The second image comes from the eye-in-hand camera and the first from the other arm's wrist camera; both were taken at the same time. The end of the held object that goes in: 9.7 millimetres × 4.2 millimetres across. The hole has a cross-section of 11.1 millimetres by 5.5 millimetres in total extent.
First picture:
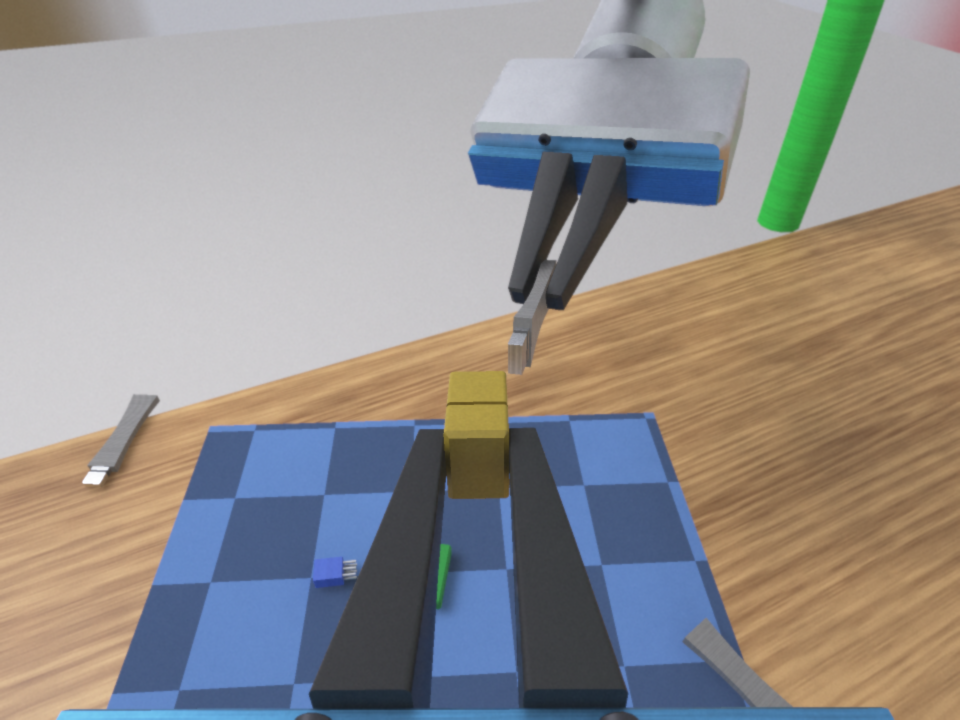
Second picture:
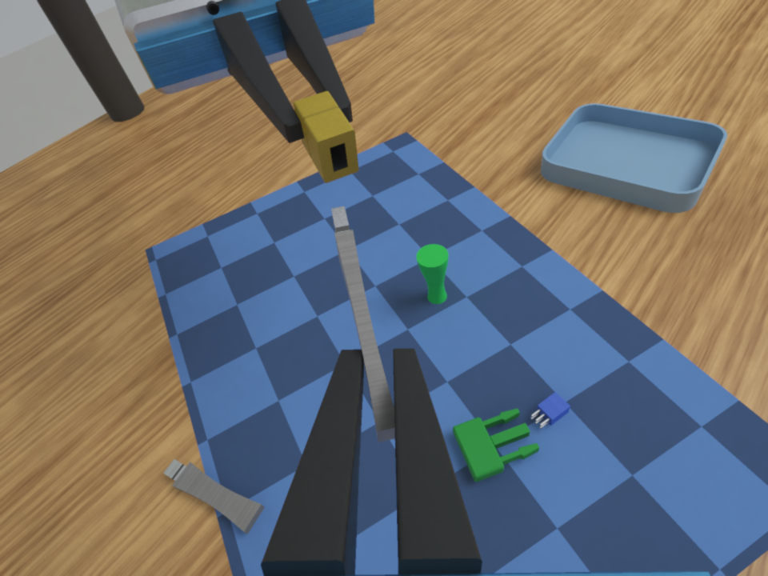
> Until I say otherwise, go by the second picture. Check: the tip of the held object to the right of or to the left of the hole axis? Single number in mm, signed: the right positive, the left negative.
-9.8

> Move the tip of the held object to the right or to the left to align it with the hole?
Right

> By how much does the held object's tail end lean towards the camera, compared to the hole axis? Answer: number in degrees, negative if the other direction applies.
-1

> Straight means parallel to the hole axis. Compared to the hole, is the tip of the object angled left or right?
Right.

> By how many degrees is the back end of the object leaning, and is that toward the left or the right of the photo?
14°, toward the left.
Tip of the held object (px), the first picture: (514, 359)
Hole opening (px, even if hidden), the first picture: (478, 404)
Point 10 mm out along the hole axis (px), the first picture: (479, 382)
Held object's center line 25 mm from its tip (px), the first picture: (529, 325)
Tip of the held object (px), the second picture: (339, 216)
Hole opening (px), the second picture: (339, 157)
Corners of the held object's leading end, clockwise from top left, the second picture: (331, 208), (343, 206), (346, 223), (334, 225)
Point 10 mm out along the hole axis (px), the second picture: (350, 176)
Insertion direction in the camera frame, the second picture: [-0.43, -0.76, 0.48]
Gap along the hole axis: 23.1 mm
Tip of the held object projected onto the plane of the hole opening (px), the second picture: (313, 169)
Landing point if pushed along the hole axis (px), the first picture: (518, 407)

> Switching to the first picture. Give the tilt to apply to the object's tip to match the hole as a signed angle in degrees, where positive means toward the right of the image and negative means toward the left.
+13°

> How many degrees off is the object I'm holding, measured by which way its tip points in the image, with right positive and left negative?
-13°
